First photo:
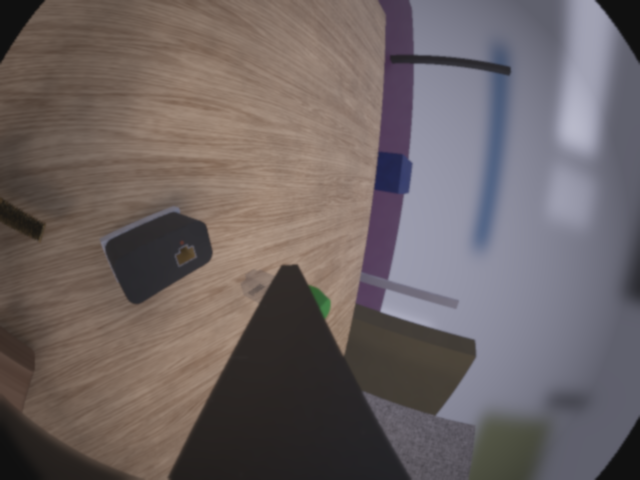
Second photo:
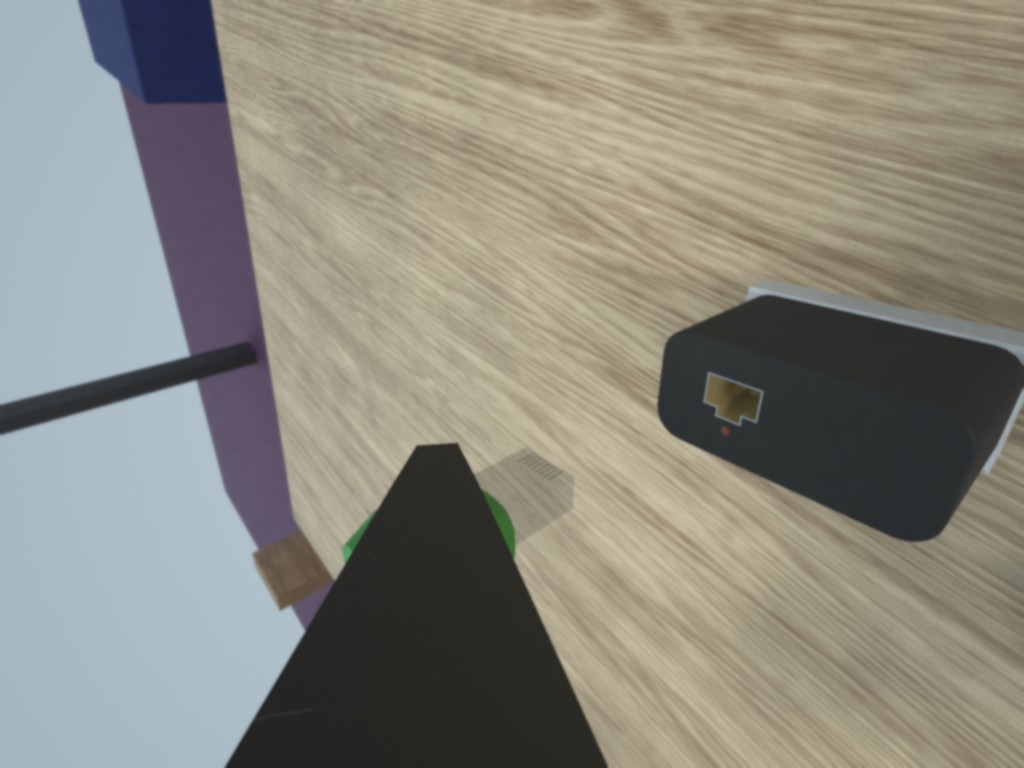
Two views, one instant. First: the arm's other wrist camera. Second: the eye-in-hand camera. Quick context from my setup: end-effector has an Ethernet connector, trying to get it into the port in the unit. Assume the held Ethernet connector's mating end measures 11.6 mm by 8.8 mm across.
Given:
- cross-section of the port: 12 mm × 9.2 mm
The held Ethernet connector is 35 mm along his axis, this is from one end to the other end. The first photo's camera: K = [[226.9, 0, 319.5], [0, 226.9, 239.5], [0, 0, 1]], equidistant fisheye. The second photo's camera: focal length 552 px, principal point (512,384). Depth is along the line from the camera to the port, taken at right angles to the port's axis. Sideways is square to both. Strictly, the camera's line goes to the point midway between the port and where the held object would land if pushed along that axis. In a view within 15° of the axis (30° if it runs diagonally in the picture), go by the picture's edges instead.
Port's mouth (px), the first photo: (185,256)
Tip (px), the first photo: (251,282)
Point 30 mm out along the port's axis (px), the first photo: (214,273)
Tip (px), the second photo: (549,476)
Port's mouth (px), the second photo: (732,396)
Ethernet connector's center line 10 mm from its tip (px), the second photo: (505,501)
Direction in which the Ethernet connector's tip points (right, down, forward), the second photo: [0.75, -0.31, 0.58]
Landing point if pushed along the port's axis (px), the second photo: (706,386)
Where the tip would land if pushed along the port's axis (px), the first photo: (194,251)

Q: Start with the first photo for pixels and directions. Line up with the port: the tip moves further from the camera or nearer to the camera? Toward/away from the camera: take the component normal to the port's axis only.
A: Nearer

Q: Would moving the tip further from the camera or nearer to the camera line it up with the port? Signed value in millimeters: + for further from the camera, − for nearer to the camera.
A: -3.9

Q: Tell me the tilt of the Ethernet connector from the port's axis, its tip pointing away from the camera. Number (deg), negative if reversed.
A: 0

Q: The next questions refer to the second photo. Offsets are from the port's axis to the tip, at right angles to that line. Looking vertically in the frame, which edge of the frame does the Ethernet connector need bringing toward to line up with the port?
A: The bottom edge
